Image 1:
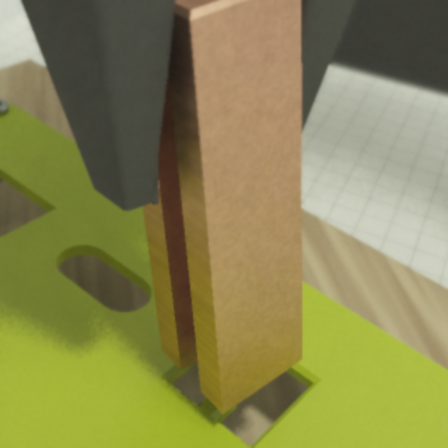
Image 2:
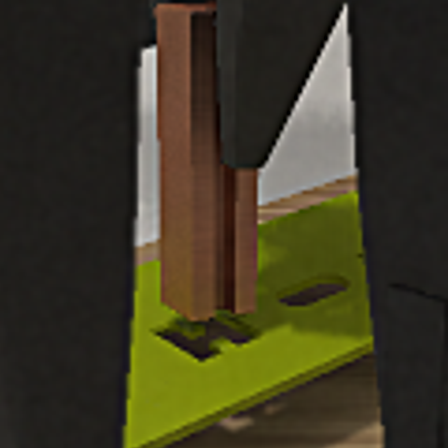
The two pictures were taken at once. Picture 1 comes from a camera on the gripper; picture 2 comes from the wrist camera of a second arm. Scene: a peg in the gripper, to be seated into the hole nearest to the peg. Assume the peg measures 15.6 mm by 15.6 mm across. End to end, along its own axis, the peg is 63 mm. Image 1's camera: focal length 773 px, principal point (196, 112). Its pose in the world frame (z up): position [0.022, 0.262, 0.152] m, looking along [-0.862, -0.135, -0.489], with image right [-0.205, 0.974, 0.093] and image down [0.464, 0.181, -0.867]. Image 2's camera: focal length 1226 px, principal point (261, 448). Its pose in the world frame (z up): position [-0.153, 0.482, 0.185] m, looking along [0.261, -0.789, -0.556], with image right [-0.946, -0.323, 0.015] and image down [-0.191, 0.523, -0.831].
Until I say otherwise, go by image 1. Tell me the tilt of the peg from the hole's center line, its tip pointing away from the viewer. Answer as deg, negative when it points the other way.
3

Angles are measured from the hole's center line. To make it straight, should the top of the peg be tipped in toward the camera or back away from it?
It should be tipped 3 degrees back away from the camera.

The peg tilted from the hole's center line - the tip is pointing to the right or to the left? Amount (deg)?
Right, 9 degrees

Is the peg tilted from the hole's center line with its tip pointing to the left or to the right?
Right

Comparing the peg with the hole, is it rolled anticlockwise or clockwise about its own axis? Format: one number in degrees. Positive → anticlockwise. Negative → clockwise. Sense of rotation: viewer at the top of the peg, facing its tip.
-12
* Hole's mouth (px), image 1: (241, 378)
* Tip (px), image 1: (231, 357)
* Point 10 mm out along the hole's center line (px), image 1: (249, 332)
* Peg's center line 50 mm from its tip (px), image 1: (211, 74)
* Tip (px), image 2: (207, 309)
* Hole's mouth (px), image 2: (207, 332)
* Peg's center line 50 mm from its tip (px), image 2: (208, 72)
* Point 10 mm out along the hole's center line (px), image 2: (206, 291)
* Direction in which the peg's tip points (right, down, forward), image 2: [-0.02, 0.91, 0.41]
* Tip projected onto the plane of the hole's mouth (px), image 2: (207, 327)
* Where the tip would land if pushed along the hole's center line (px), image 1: (228, 378)

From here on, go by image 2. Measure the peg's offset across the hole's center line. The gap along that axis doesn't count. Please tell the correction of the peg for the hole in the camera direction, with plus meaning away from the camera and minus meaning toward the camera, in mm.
-2 mm

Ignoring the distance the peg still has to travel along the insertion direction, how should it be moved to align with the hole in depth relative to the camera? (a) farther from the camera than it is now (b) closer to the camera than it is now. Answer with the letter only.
b
